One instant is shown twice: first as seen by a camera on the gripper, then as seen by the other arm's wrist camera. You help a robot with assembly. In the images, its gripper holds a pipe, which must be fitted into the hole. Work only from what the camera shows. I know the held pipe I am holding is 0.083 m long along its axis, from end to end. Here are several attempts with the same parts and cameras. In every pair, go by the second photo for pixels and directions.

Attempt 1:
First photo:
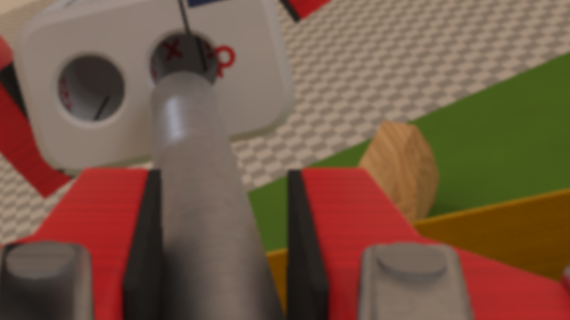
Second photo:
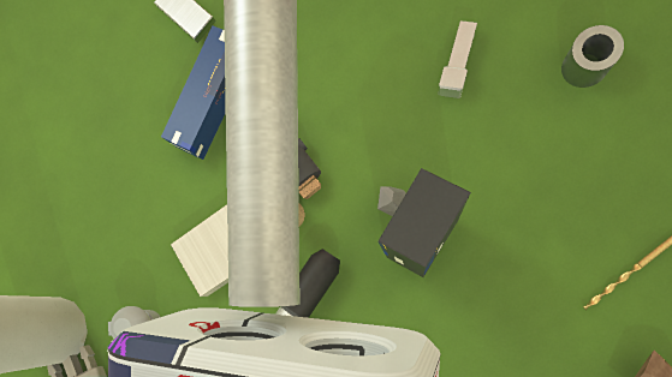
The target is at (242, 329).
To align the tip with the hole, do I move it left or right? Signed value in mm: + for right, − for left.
-3.2
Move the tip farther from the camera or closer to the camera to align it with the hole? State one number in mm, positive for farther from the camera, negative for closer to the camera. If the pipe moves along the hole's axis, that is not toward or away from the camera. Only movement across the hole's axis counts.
-4.2
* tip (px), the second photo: (264, 304)
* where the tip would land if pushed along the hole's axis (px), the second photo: (263, 323)

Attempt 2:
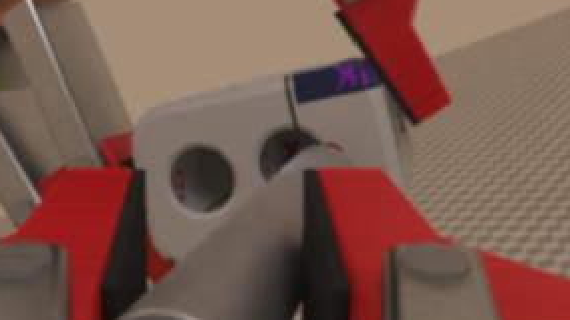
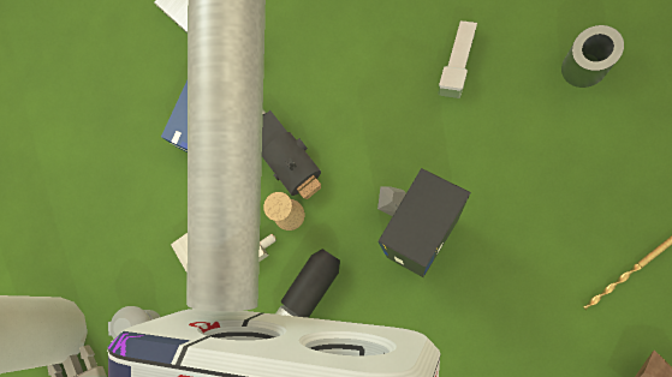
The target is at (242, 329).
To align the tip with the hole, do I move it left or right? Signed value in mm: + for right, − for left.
3.0
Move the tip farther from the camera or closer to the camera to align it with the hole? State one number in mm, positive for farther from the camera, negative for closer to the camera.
-4.8
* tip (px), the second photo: (222, 304)
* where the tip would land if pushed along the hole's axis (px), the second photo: (222, 321)

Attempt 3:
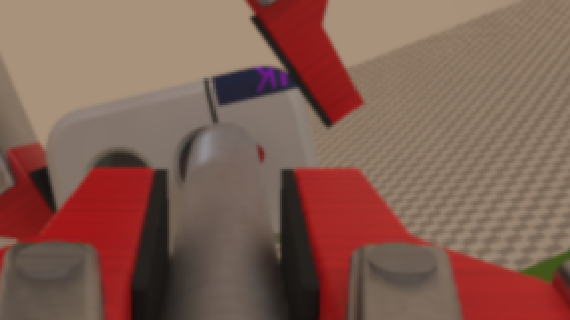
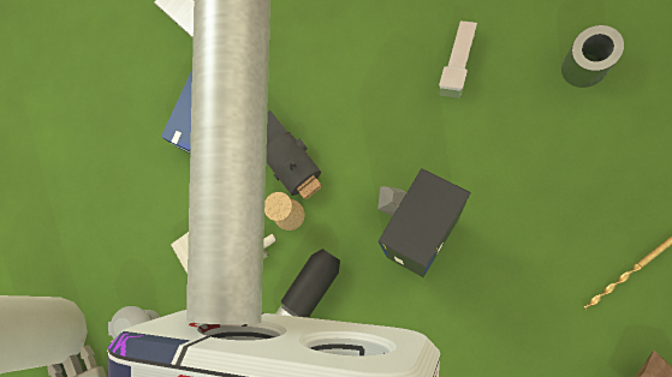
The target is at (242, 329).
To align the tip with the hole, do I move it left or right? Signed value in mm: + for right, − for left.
2.6
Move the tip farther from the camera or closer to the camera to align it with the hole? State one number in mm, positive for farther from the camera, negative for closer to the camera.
0.1
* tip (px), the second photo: (224, 321)
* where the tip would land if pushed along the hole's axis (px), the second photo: (224, 329)

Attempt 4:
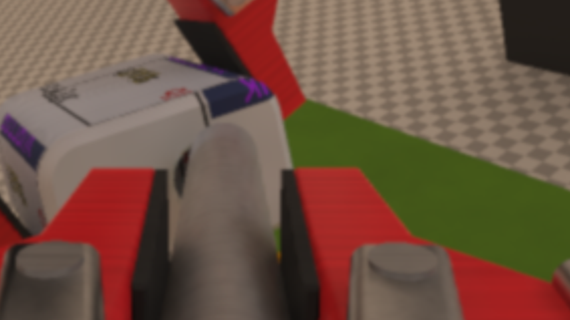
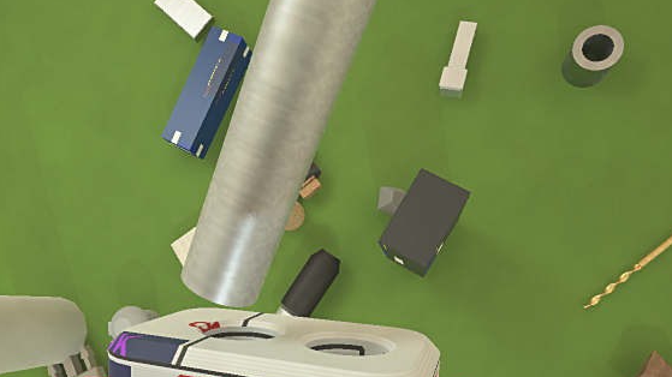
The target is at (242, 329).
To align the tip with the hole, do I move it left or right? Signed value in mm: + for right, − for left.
3.3
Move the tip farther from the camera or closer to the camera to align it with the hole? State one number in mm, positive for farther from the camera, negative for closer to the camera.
3.8
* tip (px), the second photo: (219, 285)
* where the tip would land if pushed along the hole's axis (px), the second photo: (219, 335)

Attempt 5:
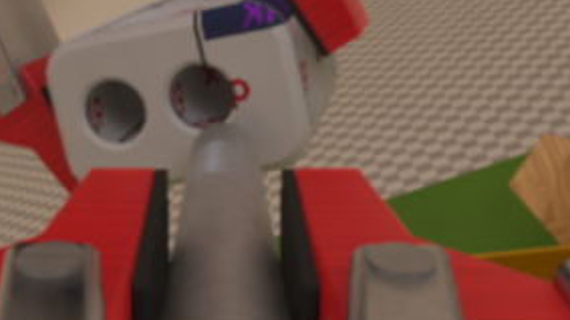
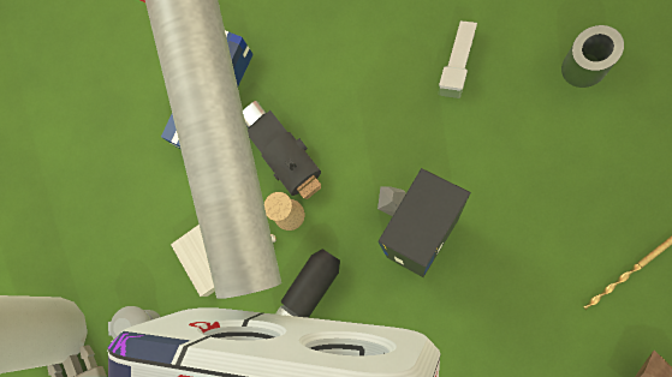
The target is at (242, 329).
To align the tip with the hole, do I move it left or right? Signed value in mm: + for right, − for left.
-1.0
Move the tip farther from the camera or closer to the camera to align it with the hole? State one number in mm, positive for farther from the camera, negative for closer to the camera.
-9.5
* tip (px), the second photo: (249, 290)
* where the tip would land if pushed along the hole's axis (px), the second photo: (248, 316)
